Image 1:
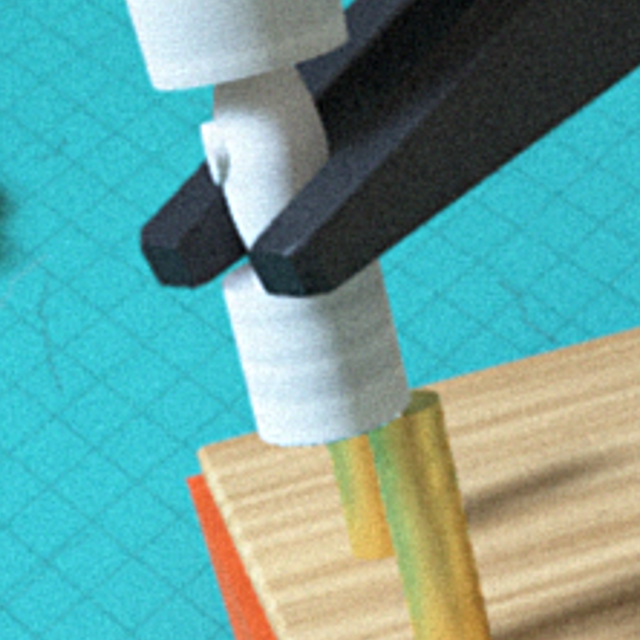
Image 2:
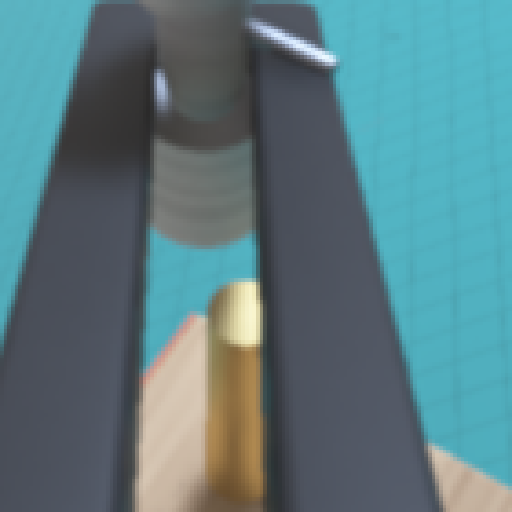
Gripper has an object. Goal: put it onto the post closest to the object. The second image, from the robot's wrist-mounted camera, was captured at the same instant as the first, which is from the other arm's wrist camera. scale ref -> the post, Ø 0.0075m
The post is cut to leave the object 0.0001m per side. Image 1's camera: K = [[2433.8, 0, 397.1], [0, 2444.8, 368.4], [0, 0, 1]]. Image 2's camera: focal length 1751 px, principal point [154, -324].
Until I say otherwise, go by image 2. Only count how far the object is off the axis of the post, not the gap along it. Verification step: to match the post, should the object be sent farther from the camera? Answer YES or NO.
NO
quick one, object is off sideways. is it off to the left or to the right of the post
to the left
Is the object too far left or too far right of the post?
left
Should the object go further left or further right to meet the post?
right
